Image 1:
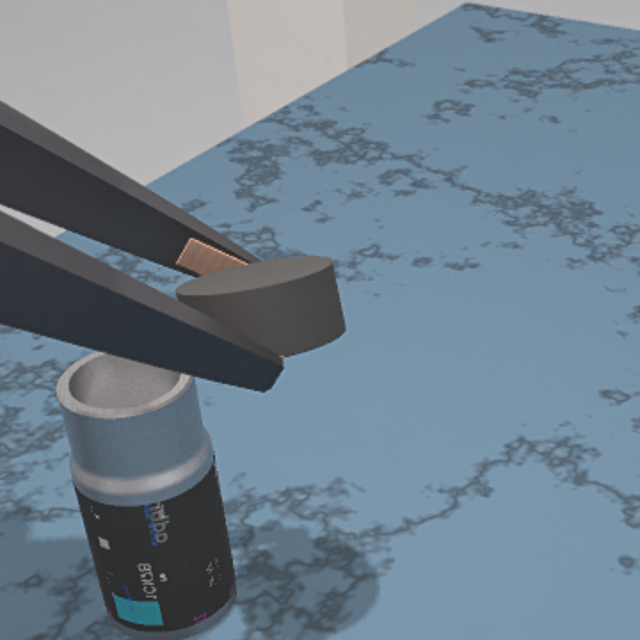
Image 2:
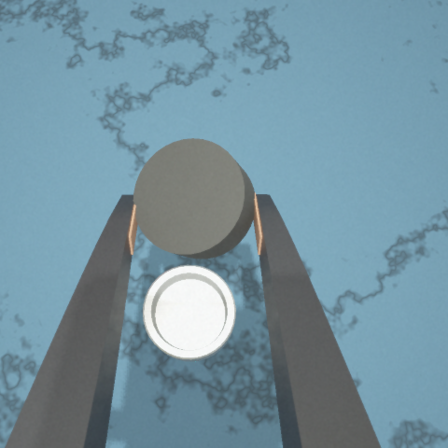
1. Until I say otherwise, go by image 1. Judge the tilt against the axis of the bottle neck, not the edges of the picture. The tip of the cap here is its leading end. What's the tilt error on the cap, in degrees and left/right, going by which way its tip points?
4° right
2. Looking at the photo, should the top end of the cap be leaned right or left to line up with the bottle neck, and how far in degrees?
Right, 4°
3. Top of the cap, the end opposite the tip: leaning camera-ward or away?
Away
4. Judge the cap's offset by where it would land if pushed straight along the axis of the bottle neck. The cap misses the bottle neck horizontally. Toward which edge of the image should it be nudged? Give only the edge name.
left
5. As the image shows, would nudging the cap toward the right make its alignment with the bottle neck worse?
Yes
